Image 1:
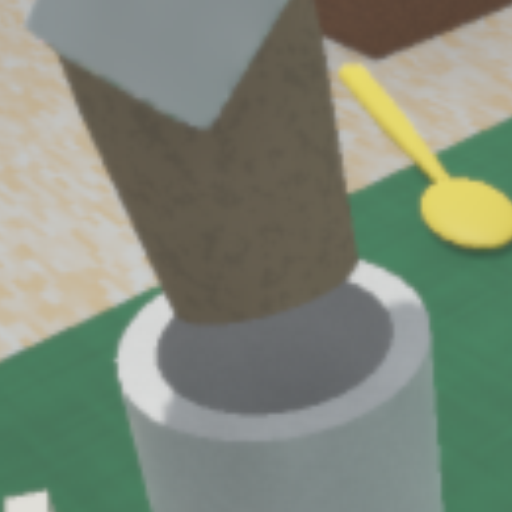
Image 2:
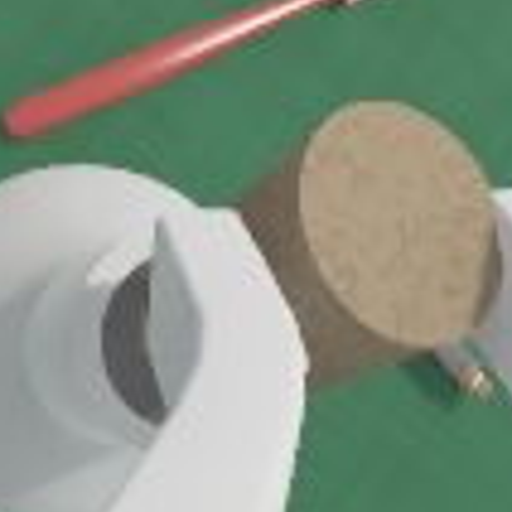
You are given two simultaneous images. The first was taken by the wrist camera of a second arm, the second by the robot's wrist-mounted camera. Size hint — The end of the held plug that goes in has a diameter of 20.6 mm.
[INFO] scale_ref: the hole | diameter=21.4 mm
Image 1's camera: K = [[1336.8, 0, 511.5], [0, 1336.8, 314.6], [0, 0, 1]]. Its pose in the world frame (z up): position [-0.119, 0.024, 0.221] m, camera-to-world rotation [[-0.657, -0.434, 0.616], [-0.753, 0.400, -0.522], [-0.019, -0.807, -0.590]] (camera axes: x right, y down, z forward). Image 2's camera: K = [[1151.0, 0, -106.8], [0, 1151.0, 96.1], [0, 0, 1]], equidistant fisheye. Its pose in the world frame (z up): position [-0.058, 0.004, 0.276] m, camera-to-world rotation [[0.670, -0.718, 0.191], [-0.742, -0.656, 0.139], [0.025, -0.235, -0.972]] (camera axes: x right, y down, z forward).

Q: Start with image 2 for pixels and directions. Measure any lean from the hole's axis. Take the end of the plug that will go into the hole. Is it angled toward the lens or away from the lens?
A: Toward the lens

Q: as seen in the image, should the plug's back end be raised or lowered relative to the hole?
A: it should be lowered.

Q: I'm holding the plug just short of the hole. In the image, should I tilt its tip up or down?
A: Up
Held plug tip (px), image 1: (265, 283)
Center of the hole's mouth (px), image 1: (275, 338)
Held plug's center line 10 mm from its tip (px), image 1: (233, 176)
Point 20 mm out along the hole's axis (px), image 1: (245, 143)
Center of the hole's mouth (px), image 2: (191, 339)
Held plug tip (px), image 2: (207, 335)
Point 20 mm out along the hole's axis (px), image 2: (247, 332)
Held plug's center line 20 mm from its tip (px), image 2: (303, 281)
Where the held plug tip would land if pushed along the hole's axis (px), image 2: (192, 337)
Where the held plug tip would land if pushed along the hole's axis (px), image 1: (274, 336)
